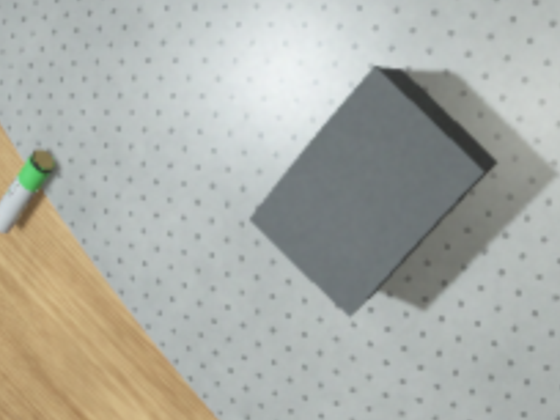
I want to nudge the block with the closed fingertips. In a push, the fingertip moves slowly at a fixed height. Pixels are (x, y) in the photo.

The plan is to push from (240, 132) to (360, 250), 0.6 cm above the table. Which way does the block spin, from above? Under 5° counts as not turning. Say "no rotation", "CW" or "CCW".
CCW
